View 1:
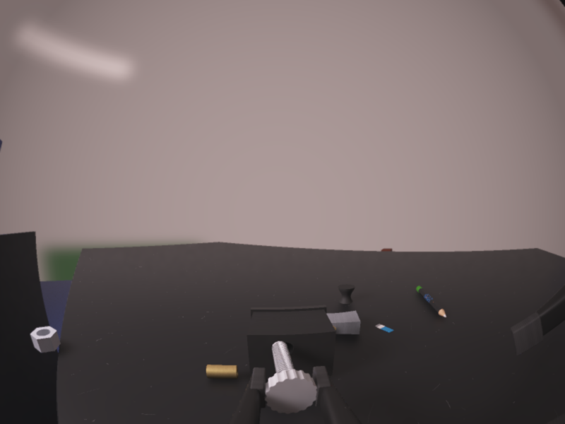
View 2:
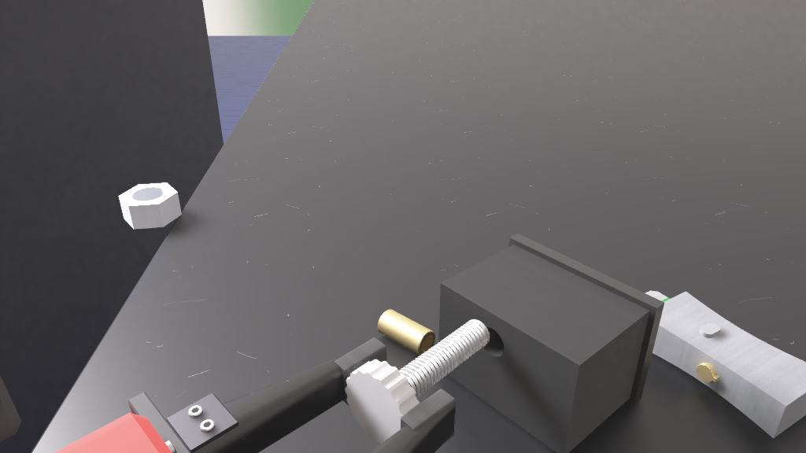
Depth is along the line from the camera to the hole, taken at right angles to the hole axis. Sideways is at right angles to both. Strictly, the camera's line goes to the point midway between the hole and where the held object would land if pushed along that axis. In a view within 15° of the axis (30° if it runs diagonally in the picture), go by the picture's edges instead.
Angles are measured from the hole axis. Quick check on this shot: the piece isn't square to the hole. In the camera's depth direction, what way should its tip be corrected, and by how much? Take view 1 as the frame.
Toward the camera, 2°
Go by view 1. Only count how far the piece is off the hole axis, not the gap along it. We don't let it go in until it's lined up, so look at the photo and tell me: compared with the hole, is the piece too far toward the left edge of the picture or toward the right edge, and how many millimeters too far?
Toward the left edge, 4.6 mm
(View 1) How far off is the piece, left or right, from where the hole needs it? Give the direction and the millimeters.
4.6 mm left
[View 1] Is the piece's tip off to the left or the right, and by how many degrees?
The left, 6°
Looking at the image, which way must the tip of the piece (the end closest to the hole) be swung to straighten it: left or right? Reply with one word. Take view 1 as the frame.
right
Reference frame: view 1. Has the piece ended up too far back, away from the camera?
No
